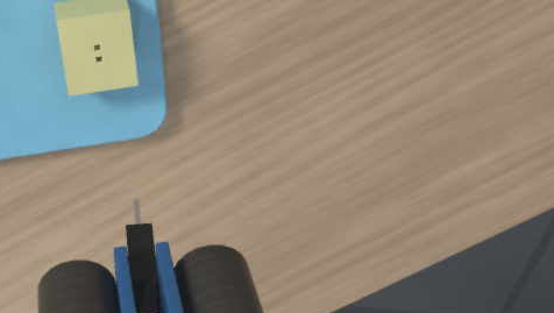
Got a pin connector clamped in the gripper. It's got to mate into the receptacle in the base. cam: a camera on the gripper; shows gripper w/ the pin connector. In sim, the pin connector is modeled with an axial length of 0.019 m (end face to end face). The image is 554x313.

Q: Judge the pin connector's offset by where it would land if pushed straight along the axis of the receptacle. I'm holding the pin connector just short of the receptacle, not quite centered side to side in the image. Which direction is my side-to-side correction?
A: Leftward.

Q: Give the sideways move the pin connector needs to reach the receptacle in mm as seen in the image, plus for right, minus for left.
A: -1 mm

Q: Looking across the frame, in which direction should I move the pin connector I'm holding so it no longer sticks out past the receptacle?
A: To the left.

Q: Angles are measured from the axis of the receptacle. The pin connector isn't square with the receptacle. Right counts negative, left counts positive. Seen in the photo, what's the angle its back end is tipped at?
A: 4°

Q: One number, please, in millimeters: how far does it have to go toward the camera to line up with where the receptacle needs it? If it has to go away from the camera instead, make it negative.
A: -3 mm
